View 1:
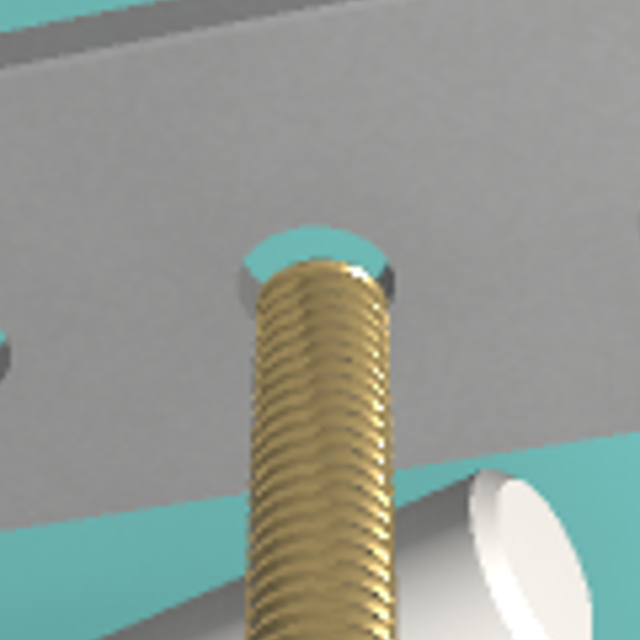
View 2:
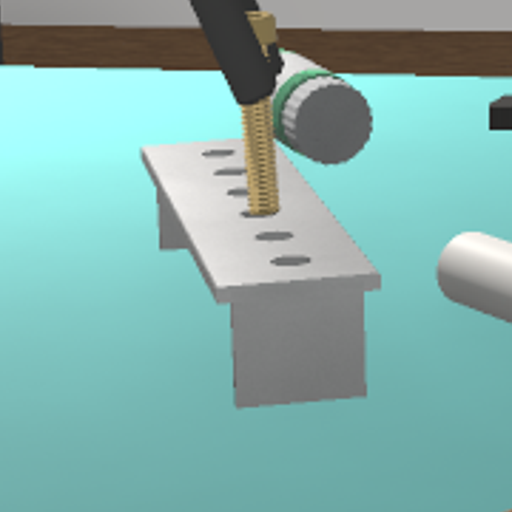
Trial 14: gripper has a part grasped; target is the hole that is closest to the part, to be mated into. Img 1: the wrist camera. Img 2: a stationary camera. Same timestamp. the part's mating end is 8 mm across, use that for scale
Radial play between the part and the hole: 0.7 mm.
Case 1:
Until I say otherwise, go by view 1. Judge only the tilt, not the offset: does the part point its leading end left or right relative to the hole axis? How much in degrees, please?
0°
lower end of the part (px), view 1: [321, 306]
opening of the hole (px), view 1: [315, 285]
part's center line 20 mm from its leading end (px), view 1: [321, 557]
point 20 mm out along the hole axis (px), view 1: [315, 545]
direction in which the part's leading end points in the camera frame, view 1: [0.00, -0.70, 0.71]
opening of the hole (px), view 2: [258, 213]
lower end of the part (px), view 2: [264, 211]
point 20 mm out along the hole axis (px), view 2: [255, 132]
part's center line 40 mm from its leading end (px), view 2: [251, 48]
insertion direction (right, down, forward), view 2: [0.07, 0.93, 0.36]
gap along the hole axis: 0 mm
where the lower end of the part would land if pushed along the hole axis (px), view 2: [264, 212]
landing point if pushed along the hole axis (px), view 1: [321, 302]

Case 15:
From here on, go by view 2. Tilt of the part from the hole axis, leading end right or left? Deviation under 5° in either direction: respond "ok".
ok

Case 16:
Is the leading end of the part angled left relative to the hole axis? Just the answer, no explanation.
no
